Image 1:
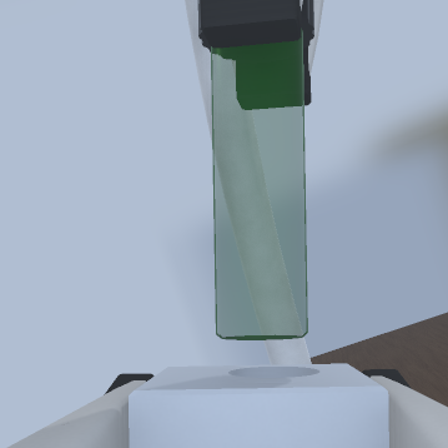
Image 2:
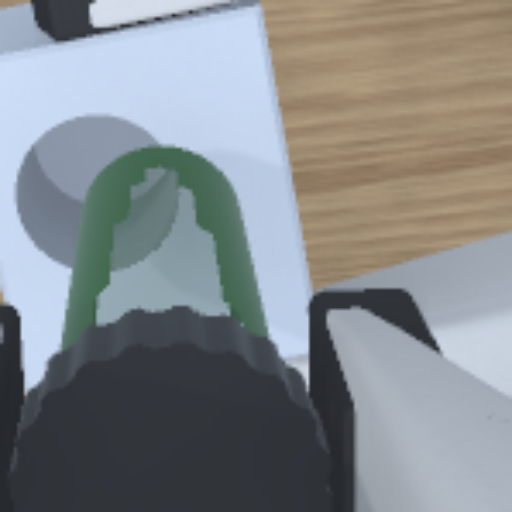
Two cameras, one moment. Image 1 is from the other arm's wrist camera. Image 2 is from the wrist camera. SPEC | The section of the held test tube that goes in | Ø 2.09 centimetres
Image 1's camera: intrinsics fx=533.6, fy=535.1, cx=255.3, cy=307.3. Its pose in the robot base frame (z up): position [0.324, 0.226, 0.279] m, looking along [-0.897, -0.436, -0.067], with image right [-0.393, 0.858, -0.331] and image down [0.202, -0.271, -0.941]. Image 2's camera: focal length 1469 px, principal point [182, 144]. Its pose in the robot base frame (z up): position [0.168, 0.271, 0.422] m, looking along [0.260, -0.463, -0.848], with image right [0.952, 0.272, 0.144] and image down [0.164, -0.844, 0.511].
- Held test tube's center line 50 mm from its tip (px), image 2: [166, 369]
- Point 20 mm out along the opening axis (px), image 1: [272, 288]
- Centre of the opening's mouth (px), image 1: [273, 371]
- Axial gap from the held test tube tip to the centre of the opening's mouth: 8.8 mm
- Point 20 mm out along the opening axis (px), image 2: [92, 238]
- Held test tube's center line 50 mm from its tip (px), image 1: [258, 116]
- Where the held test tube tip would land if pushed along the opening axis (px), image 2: [160, 203]
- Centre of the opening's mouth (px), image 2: [97, 194]
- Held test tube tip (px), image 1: [262, 337]
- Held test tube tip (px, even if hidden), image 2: [161, 222]
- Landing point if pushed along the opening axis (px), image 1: [262, 376]

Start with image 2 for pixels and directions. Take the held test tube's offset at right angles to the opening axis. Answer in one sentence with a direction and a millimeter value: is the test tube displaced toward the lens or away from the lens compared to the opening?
It is displaced 0.9 mm away from the lens.

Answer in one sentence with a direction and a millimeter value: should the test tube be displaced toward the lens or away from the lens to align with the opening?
It should be displaced 0.9 mm toward the lens.
